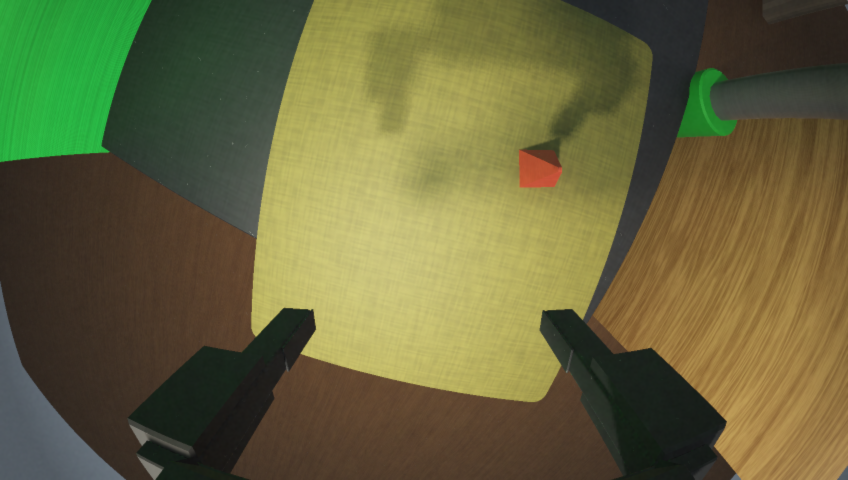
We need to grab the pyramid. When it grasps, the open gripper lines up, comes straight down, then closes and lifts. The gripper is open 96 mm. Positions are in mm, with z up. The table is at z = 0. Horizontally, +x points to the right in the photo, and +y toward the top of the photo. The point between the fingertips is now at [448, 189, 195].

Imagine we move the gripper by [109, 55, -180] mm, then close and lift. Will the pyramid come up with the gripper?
Yes.

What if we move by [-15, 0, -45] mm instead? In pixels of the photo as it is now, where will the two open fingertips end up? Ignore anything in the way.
[315, 281] and [488, 283]

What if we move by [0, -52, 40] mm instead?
[308, 469] and [545, 470]

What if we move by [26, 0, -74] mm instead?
[393, 267] and [541, 266]

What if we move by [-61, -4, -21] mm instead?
[228, 299] and [401, 309]

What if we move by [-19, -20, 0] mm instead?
[284, 354] and [494, 362]

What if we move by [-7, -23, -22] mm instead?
[320, 339] and [507, 342]

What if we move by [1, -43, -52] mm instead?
[351, 343] and [505, 343]

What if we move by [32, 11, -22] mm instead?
[393, 278] and [587, 275]
